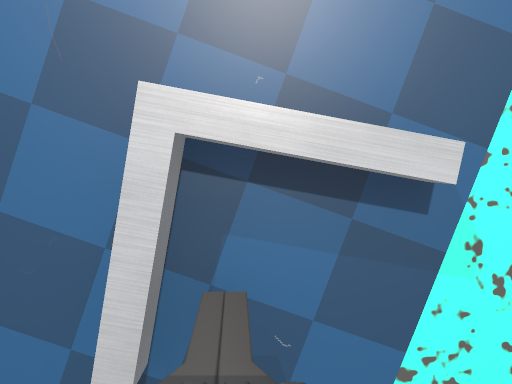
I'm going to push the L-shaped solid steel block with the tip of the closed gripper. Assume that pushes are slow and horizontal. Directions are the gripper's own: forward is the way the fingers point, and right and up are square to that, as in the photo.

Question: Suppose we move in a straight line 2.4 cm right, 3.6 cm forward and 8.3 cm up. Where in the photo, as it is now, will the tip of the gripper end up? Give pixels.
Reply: (289, 55)

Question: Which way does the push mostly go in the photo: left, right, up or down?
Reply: up

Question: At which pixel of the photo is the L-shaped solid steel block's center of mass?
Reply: (224, 190)

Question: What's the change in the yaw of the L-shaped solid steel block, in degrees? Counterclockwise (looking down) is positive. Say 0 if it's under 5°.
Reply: 11
